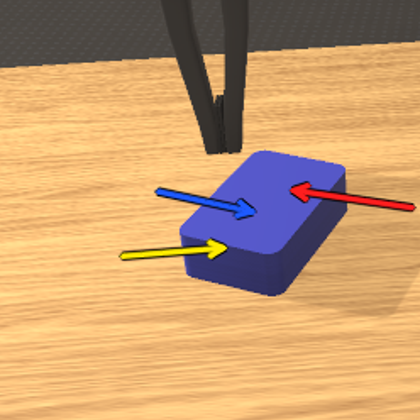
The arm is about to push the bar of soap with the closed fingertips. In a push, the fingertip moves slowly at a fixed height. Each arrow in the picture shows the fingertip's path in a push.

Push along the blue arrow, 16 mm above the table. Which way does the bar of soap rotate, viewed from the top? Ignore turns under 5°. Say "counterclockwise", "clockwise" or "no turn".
no turn
